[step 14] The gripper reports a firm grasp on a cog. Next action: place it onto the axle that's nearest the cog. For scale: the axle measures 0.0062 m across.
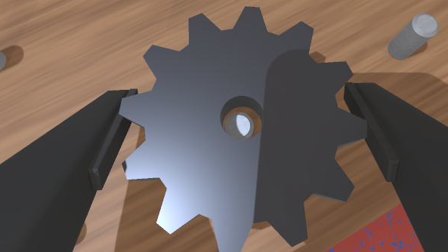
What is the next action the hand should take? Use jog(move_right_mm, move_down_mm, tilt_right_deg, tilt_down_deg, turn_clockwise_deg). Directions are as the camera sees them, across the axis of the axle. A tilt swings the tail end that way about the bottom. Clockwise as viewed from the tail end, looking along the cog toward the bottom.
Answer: jog(-0.6, 0.0, 0, 0, 0)

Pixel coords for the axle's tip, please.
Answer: (239,125)

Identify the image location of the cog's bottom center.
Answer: (242,125)

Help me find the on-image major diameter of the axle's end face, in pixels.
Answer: 22

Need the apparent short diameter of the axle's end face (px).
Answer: 21

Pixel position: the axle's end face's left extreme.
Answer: (228,125)

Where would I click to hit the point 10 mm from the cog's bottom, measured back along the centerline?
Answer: (242,117)

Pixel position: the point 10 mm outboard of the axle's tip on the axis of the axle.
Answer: (238,117)

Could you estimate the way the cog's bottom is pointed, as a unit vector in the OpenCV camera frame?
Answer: [0.01, 0.35, 0.94]

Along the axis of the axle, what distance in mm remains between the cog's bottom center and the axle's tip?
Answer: Unclear when looking along the axis: roughly 0 to 7 mm. A look from the side would help.

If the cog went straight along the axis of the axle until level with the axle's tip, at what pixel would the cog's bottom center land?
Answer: (242,126)
